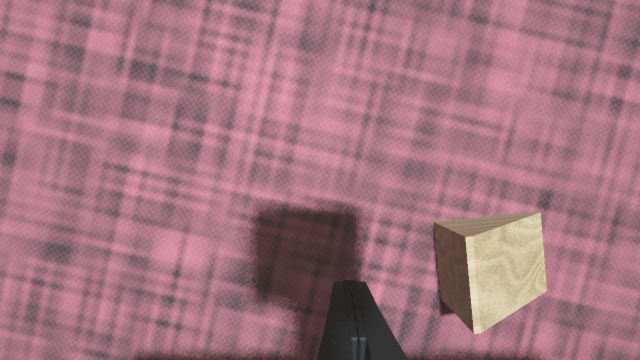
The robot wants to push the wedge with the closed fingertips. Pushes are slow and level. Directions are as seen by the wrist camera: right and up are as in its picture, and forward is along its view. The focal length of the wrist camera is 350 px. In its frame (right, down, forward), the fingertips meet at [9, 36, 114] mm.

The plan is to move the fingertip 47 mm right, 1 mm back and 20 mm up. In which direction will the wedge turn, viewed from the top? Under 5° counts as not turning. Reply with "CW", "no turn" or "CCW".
CW
